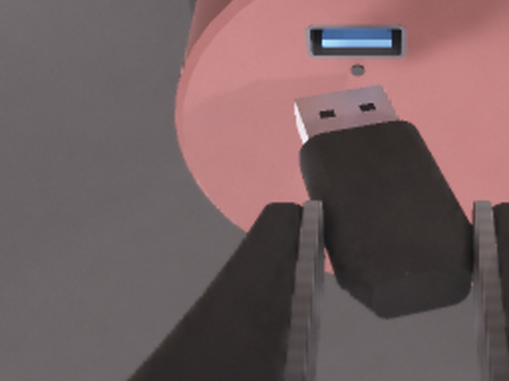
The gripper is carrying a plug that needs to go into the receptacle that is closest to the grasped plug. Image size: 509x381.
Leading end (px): x=339, y=104
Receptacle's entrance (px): x=356, y=42
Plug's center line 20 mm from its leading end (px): x=375, y=185
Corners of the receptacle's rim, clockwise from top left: x=309, y=28, x=402, y=28, x=401, y=55, x=312, y=55
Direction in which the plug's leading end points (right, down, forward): [-0.26, -0.49, 0.83]
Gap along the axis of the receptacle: 8.7 mm

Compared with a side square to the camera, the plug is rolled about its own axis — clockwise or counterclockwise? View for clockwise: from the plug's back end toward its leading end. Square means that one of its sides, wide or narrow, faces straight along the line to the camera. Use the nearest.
Clockwise

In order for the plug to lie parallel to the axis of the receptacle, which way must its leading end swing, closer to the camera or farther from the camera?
Closer

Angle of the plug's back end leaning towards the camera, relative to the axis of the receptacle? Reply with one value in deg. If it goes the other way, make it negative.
19

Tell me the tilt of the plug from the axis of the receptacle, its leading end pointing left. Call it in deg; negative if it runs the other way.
14

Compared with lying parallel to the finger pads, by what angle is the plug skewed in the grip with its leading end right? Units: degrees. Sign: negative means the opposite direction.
-15

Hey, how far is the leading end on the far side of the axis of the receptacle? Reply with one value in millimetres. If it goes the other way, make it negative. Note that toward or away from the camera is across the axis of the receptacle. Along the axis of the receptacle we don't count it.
3.5

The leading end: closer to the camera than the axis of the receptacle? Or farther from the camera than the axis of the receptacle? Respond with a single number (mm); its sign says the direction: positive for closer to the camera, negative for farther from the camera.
-3.5
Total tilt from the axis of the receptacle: 23 degrees
